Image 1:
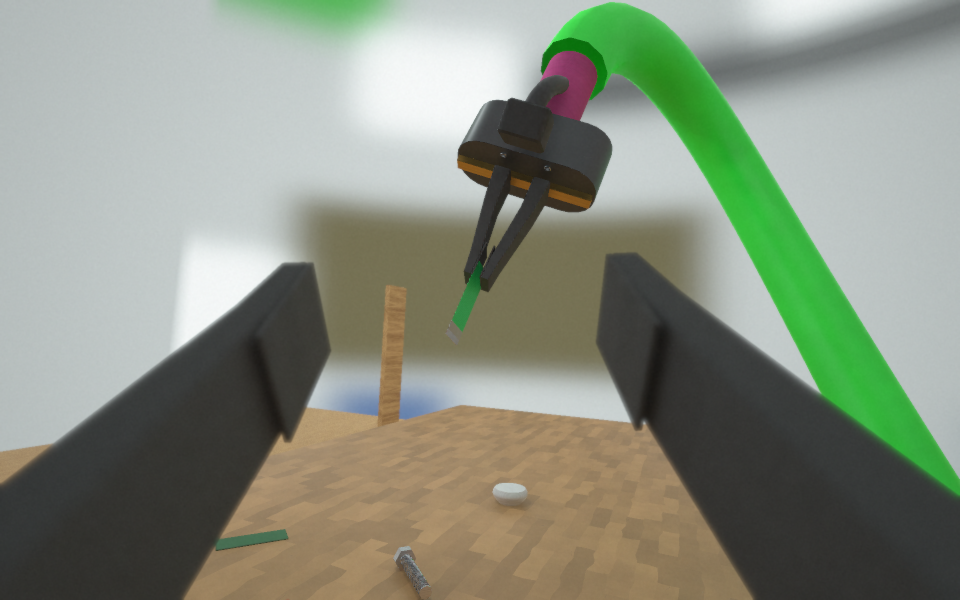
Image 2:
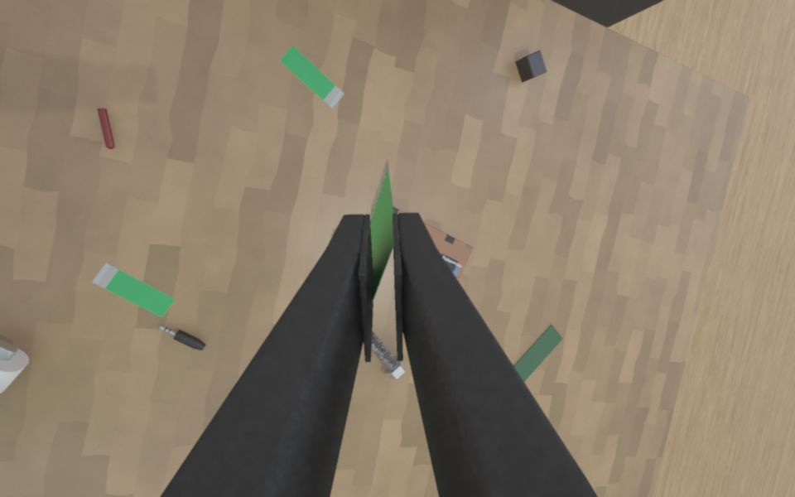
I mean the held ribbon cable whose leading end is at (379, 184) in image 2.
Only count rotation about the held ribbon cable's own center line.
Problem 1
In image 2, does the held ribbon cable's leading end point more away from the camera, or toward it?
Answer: Away
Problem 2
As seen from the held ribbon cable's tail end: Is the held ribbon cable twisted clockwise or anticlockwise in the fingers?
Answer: Clockwise
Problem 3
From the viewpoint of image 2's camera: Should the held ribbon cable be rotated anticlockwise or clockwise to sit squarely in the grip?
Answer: Anticlockwise
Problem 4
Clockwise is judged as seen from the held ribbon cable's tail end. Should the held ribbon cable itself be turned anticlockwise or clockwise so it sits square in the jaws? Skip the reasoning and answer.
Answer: Anticlockwise
